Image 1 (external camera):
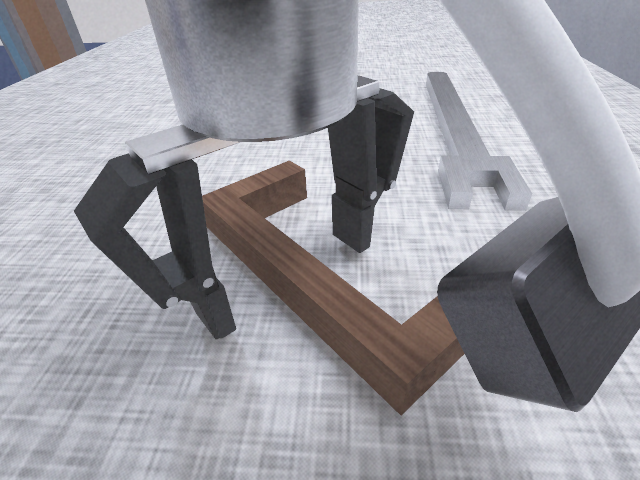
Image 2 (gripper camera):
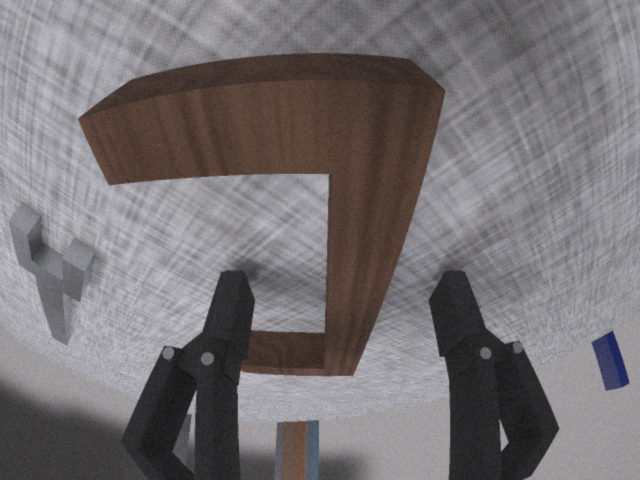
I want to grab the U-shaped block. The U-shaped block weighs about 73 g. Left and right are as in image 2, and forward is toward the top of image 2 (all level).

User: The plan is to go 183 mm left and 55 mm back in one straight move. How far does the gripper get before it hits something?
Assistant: About 31 mm
